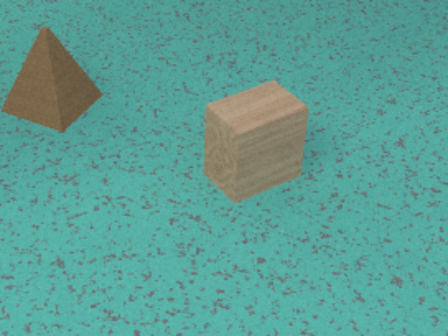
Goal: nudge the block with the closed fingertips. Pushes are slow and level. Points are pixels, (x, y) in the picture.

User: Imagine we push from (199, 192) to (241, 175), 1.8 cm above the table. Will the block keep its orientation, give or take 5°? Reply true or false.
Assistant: false

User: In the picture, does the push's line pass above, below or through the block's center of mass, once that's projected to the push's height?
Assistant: Below it

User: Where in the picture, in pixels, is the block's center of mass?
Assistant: (254, 141)

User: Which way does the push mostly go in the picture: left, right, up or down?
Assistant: right
